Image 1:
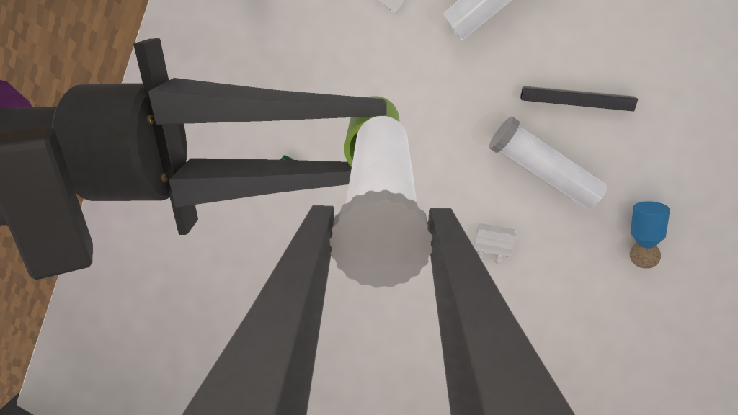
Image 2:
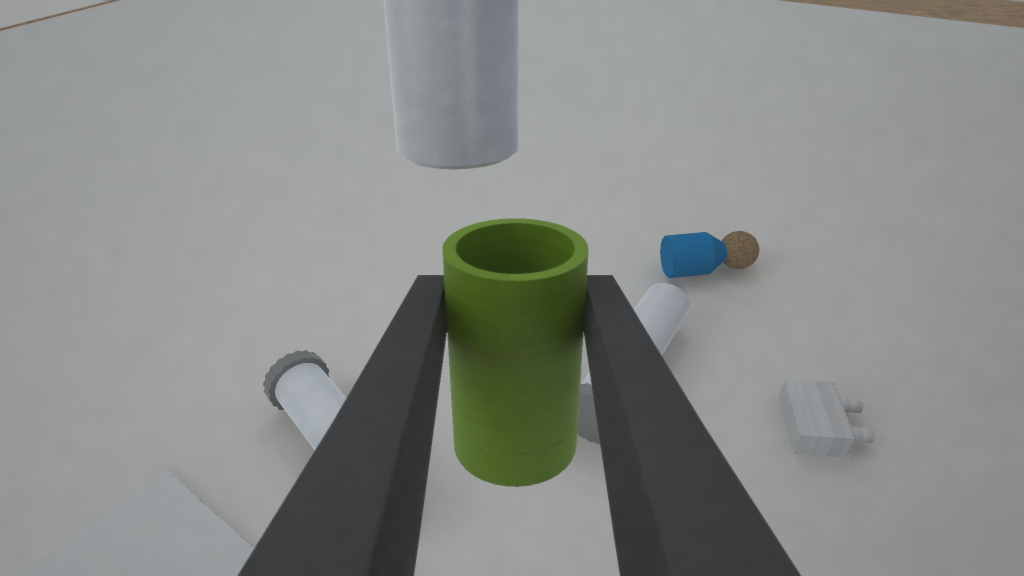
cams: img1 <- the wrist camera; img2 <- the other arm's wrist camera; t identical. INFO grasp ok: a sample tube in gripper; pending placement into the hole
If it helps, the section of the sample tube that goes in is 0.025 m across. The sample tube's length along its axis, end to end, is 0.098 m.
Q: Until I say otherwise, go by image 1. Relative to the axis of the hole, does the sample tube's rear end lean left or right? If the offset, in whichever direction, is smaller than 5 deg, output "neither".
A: neither
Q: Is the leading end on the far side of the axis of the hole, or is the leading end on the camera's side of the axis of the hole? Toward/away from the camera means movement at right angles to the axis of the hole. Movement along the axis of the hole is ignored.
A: camera's side
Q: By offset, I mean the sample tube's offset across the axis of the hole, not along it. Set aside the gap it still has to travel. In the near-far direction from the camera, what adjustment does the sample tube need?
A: Move it farther from the camera.
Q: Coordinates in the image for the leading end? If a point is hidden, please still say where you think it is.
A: [382, 140]
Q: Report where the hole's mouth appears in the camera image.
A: [373, 149]
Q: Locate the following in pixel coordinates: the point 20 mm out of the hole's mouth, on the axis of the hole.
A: [372, 163]
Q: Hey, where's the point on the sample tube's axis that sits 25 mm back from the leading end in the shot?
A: [381, 158]
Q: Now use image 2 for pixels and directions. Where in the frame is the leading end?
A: [458, 152]
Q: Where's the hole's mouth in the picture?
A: [515, 246]
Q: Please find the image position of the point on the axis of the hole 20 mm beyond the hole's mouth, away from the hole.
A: [515, 155]
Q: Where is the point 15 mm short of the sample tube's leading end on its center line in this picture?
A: [455, 77]
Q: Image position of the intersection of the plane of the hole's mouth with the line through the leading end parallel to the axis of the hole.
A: [461, 237]
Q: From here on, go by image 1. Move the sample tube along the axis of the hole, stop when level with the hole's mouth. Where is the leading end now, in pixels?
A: [382, 128]
